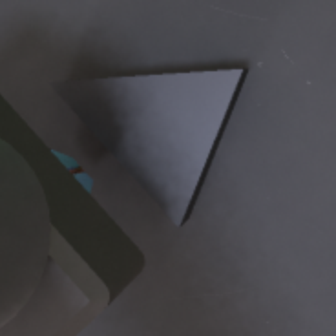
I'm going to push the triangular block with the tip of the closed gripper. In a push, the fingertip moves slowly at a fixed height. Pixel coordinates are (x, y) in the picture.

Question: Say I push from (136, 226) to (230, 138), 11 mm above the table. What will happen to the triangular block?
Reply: It slides, and turns counterclockwise by about 55° (seen from above).
